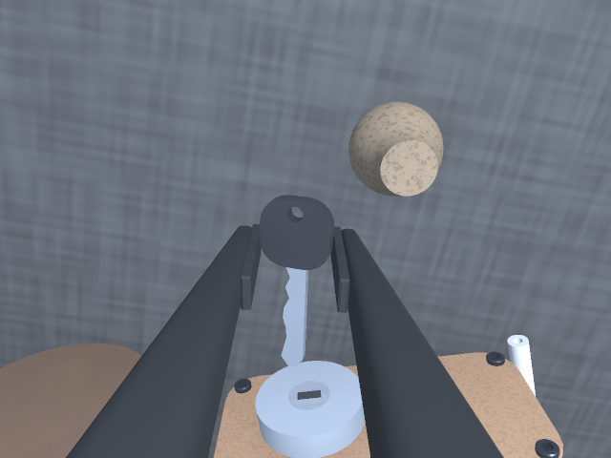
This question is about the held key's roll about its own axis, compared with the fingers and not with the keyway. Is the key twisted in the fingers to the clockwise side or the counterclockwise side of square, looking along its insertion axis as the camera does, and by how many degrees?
the clockwise side, 16 degrees
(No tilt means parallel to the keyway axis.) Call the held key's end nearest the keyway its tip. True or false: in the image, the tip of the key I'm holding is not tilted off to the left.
False
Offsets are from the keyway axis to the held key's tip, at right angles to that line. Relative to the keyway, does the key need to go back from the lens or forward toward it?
Back from the lens, 1 mm.
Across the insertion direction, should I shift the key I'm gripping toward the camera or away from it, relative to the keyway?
I should shift it away from the camera.
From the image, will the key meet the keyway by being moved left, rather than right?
No
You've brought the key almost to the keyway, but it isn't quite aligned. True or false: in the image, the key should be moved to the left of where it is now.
False
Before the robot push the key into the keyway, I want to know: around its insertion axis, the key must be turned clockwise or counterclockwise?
Counterclockwise
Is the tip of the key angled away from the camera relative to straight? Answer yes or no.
yes
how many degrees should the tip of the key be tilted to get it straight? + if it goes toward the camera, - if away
+2°
